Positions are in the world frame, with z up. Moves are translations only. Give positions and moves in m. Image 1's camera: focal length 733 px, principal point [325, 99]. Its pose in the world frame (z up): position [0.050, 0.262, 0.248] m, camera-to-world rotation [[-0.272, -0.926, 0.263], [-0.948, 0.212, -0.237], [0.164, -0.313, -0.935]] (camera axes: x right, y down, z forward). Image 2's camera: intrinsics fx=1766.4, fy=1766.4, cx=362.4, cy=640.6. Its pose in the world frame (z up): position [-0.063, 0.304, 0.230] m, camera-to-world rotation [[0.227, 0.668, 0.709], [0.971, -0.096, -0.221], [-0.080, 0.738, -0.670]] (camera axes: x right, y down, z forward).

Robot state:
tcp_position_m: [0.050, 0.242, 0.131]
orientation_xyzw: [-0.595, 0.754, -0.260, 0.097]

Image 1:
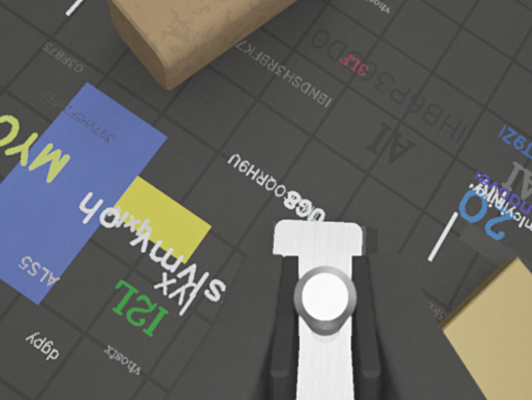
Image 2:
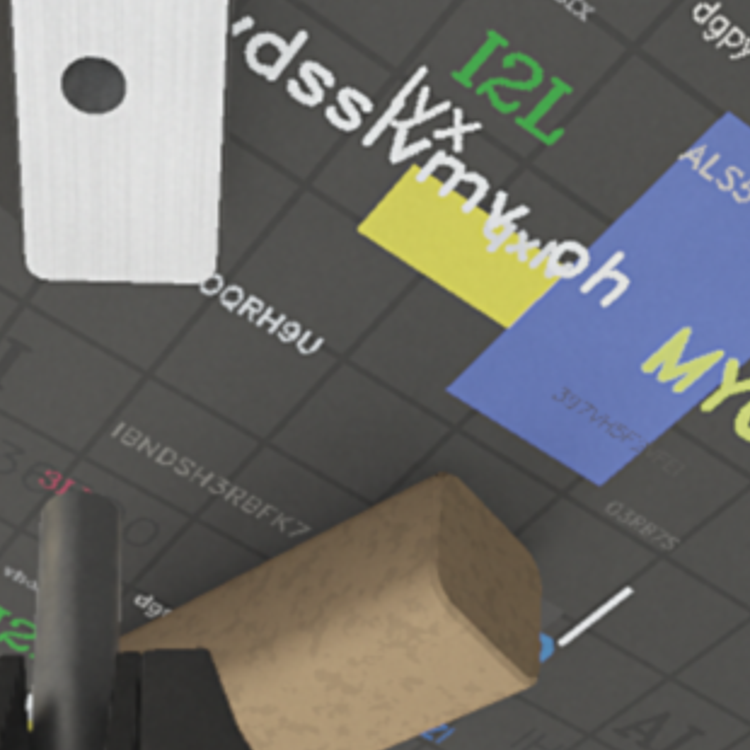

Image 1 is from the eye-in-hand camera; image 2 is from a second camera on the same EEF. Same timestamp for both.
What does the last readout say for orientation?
[-0.595, 0.754, -0.260, 0.097]

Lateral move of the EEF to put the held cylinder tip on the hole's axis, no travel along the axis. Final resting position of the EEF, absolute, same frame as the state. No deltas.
[0.050, 0.242, 0.131]
